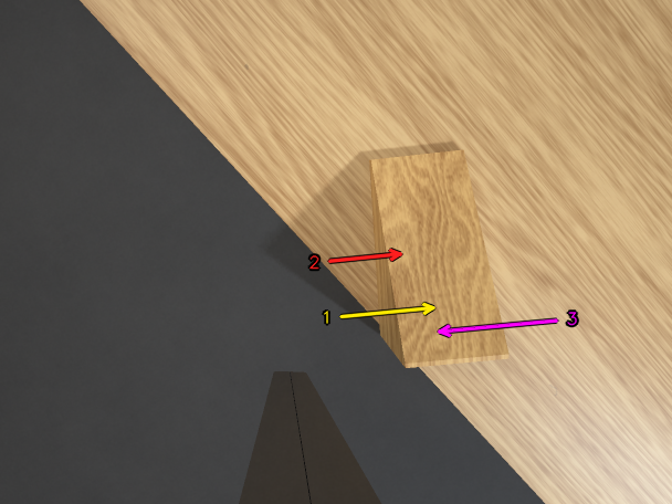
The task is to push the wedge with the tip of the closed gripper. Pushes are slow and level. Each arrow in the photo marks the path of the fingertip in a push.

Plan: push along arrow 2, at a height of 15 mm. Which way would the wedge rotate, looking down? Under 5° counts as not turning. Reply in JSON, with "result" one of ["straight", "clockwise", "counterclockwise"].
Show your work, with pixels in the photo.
The push goes from [330, 261] to [399, 254].
In the photo, it goes mostly right.
The center of mass is at [430, 276].
The push's line passes above the center of mass.
Pushing right, above the center of mass, turns it clockwise.
Answer: {"result": "clockwise"}
